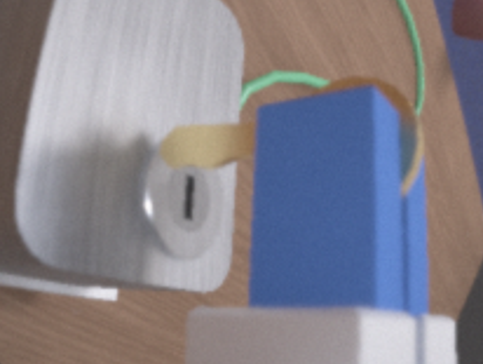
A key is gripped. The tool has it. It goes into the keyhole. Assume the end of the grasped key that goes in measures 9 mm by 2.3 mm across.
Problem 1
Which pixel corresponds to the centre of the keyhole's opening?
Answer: [189, 197]

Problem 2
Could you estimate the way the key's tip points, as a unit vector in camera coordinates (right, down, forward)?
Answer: [-0.90, 0.02, 0.44]

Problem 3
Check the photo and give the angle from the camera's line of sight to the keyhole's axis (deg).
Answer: 52°

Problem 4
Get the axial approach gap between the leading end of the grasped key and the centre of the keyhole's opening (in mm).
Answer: 1 mm

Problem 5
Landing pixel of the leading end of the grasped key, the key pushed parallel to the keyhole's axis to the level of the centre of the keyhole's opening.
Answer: [159, 149]

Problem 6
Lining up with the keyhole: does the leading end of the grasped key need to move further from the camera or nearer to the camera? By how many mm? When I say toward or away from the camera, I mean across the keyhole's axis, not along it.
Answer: Further, 8 mm

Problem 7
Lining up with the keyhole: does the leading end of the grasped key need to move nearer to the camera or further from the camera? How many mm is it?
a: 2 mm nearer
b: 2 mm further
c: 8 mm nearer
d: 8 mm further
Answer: d

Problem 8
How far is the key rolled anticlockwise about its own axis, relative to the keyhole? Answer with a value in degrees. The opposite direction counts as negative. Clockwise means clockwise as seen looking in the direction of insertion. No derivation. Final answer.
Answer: -1

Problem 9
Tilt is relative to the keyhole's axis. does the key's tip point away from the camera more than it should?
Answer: yes

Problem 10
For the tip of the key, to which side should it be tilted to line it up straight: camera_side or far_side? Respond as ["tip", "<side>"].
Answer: ["tip", "camera_side"]

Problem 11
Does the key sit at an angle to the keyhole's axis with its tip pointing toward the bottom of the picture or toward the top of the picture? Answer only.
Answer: Up
